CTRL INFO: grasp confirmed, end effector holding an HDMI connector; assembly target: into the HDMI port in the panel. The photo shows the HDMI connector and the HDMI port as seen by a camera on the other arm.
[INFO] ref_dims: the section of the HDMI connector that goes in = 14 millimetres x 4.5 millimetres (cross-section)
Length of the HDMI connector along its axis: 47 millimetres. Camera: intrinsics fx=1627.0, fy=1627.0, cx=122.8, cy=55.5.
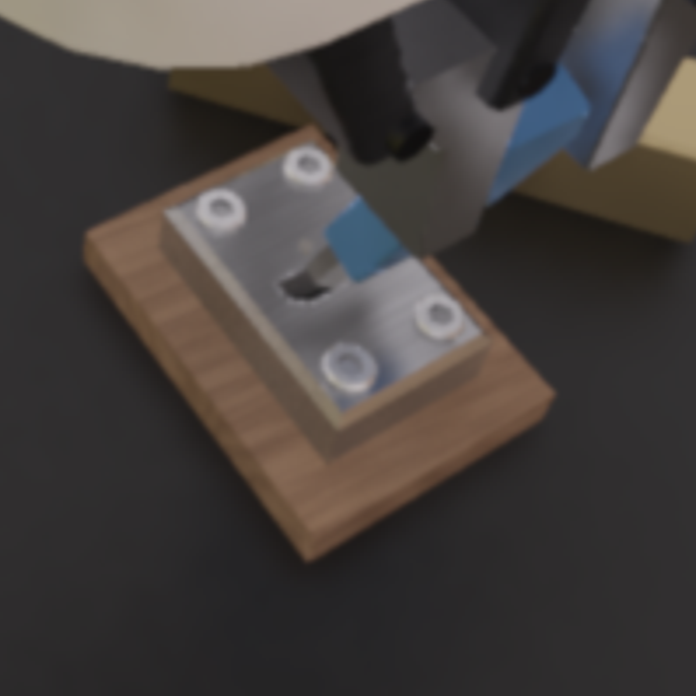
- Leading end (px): (354, 260)
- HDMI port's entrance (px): (328, 274)
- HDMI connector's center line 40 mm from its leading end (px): (506, 131)
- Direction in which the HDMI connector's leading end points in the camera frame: [-0.30, 0.46, 0.83]
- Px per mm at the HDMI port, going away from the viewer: 6.0
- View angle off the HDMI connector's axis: 33.4 degrees
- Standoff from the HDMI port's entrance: 7.4 mm
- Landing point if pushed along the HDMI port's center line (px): (344, 293)

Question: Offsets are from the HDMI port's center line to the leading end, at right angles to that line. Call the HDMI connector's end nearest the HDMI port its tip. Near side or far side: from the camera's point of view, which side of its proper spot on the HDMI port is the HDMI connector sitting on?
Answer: Near side

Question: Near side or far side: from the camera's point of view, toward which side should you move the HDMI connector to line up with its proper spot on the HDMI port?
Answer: Far side

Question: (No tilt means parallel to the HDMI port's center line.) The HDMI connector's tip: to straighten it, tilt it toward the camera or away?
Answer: Toward, by 8.3°.

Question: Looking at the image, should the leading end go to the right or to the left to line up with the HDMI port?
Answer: Left

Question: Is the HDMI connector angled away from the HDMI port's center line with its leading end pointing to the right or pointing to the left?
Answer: Left

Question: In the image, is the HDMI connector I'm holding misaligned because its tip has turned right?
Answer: No
